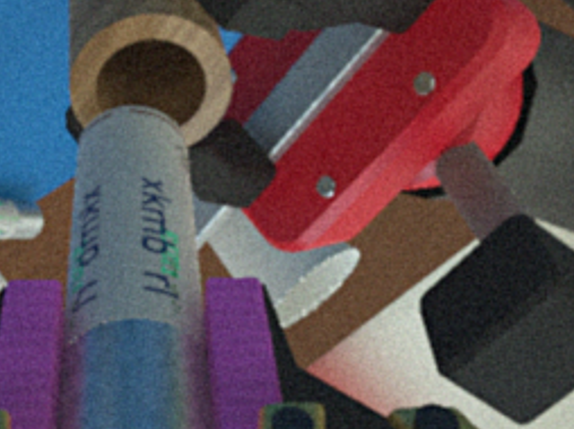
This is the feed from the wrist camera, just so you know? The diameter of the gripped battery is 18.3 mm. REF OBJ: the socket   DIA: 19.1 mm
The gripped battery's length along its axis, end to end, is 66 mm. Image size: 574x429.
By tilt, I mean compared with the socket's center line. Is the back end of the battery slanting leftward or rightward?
It slants leftward.

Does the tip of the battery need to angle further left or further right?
Further left

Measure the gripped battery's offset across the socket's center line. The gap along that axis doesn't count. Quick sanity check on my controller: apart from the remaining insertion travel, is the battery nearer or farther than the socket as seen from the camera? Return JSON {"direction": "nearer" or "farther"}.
{"direction": "farther"}

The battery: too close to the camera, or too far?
Too far

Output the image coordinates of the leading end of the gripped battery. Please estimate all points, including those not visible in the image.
(132,151)

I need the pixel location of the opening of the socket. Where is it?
(151,89)

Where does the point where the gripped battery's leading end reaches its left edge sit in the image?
(78,156)

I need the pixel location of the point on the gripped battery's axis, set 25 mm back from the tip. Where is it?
(133,249)

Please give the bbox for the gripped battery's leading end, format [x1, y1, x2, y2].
[78, 104, 186, 194]

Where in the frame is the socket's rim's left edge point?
(96,96)

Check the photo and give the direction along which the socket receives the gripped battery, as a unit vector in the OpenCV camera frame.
[-0.09, -0.61, 0.79]

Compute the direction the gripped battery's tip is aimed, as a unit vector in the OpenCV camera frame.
[-0.03, -0.60, 0.80]

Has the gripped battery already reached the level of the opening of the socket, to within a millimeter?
no

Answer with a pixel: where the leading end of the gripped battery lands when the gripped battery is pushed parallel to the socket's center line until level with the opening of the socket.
(129,124)

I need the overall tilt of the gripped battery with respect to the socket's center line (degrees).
3
